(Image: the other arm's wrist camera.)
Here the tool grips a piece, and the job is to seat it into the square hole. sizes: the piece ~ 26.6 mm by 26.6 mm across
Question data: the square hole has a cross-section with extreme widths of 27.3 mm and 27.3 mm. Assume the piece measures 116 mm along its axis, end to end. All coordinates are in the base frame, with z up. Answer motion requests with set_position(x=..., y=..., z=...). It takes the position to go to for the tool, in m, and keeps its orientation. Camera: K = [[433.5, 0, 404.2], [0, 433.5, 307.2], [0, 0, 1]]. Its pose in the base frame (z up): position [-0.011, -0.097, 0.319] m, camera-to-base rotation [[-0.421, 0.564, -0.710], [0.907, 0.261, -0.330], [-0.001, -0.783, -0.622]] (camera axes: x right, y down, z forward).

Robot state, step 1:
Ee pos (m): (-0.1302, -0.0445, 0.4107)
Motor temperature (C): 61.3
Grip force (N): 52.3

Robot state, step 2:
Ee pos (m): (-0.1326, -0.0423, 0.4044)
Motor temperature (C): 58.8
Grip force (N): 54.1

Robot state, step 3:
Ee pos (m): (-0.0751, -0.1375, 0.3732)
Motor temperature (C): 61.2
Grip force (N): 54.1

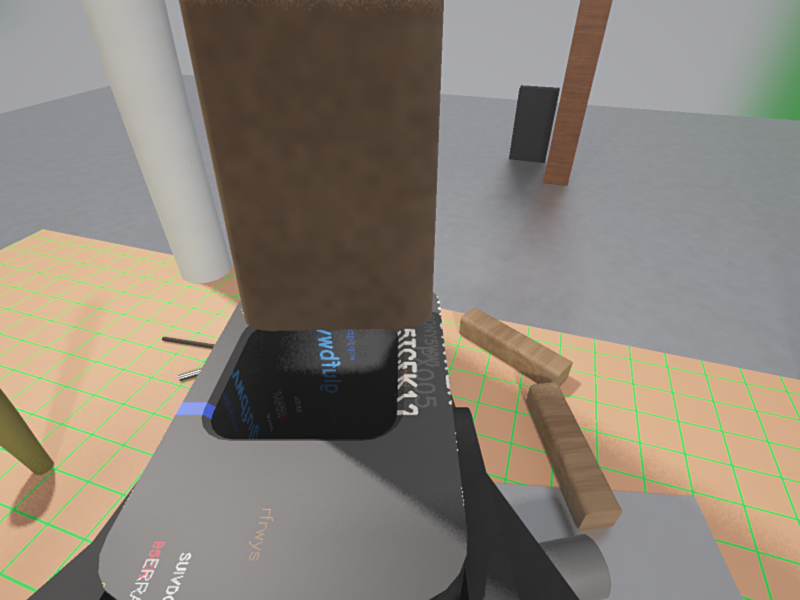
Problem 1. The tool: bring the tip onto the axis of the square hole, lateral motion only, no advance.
set_position(x=-0.0668, y=-0.1393, z=0.3736)
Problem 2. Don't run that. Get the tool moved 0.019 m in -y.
set_position(x=-0.0751, y=-0.1565, z=0.3732)
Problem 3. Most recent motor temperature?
61.2 C
